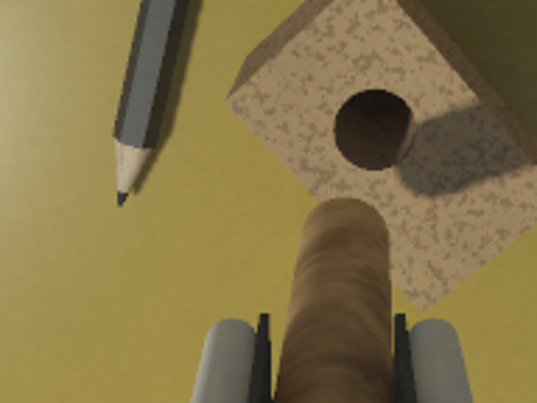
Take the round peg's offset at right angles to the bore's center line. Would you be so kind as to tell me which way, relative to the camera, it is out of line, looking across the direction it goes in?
Away from the camera

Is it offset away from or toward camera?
Away

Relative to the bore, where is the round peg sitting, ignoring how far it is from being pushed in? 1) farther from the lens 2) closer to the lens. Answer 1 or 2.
1

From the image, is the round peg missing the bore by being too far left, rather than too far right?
Yes
